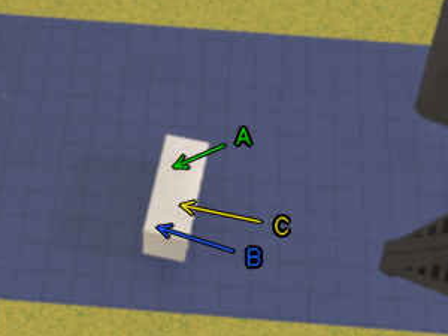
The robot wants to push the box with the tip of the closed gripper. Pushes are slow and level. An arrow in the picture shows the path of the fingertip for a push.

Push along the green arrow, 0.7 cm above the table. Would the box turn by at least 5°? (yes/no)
yes

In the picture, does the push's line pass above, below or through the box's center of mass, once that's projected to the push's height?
Above it
